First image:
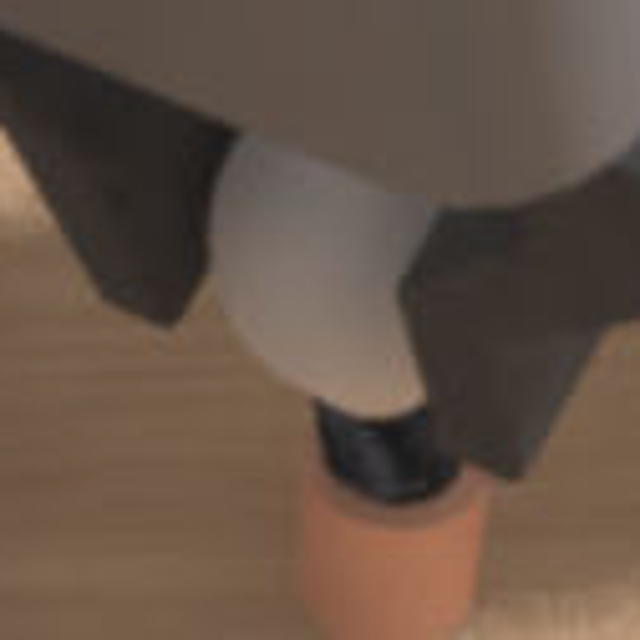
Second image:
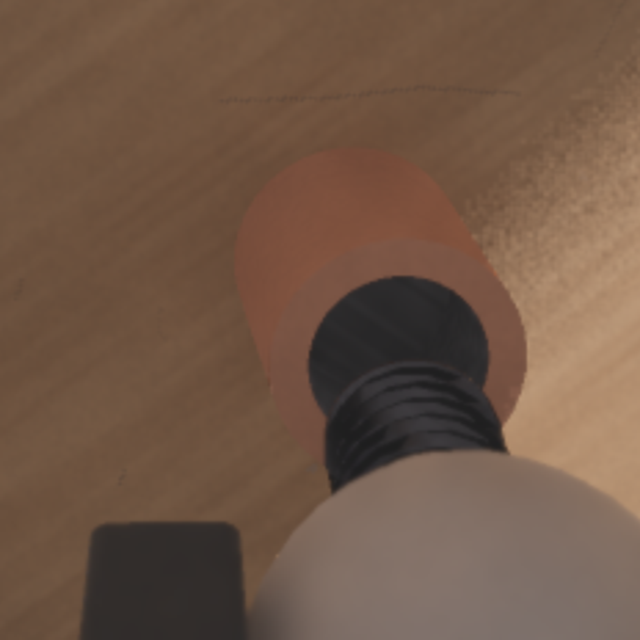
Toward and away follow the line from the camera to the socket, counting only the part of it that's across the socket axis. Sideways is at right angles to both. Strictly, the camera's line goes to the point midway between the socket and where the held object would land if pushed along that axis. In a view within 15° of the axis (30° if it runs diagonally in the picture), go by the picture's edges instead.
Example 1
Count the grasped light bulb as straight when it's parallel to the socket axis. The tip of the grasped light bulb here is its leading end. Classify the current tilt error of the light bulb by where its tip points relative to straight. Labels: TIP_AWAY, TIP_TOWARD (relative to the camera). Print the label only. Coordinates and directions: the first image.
TIP_AWAY
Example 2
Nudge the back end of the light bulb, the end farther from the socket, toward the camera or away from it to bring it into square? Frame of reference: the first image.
Away from it
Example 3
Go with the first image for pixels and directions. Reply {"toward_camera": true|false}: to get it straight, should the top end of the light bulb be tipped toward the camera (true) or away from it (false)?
{"toward_camera": false}
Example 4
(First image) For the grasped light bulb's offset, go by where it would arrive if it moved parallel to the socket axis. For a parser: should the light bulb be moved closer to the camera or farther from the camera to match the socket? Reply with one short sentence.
It should be moved farther from the camera.
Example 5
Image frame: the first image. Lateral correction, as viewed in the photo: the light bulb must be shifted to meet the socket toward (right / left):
Right
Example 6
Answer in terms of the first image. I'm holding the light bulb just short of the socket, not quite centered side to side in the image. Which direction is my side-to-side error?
Leftward.
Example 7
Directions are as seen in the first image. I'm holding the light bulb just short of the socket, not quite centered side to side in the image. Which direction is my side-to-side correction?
Rightward.
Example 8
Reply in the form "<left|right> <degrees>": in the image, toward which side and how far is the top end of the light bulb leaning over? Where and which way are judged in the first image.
left 6
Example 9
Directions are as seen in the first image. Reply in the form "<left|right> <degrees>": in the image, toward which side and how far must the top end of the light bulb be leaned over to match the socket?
right 6
